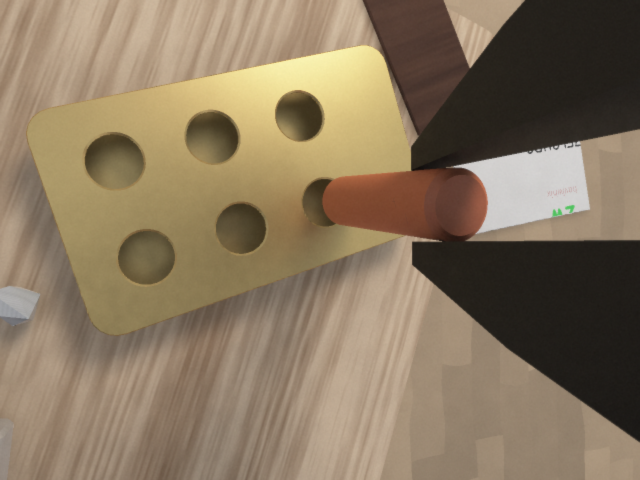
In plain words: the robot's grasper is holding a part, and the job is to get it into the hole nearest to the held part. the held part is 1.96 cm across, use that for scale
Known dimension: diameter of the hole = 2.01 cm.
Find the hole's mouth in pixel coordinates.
[325, 202]

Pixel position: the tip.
[343, 200]

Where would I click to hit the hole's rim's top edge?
[320, 179]

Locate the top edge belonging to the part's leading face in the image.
[339, 181]

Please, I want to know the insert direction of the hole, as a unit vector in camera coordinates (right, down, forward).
[-0.33, 0.01, 0.95]

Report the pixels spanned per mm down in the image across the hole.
2.4

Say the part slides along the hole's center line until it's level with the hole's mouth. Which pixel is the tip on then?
[334, 202]

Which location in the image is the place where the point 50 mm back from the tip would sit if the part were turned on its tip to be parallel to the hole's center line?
[404, 187]

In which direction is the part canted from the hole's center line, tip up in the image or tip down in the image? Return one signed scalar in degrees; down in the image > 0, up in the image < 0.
-6

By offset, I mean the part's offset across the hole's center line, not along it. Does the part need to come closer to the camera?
Yes.

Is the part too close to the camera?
No.
